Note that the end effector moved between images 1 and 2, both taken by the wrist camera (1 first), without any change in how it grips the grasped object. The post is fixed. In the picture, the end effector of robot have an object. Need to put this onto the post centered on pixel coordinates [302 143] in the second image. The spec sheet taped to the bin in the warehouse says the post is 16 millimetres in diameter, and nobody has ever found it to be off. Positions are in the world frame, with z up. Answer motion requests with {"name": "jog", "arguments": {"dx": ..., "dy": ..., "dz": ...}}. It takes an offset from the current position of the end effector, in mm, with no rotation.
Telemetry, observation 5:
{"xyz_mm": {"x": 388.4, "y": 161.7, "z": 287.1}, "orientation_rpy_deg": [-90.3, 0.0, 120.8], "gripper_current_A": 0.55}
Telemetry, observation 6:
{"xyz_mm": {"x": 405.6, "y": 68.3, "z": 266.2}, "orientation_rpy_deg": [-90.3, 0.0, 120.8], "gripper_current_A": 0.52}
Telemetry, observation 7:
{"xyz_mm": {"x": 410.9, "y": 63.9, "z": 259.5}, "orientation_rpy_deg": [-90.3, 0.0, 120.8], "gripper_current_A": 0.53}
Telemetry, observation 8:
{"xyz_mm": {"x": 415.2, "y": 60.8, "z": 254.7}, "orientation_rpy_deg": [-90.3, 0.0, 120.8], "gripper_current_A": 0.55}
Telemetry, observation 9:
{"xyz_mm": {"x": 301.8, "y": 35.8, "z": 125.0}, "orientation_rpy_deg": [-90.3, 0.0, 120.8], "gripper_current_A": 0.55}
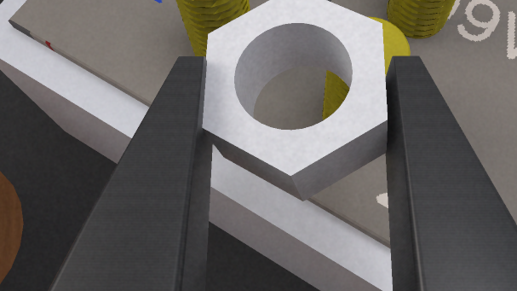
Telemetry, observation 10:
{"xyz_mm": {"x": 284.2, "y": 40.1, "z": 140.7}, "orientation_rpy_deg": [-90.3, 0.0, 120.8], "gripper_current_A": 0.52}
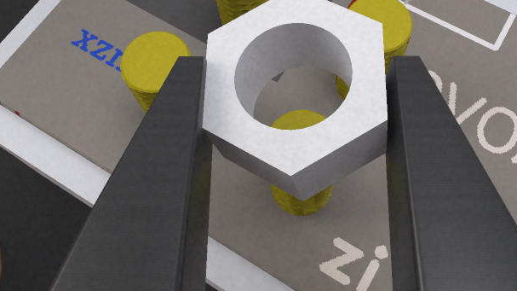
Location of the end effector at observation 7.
{"x": 410.9, "y": 63.9, "z": 259.5}

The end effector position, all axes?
{"x": 284.2, "y": 40.1, "z": 140.7}
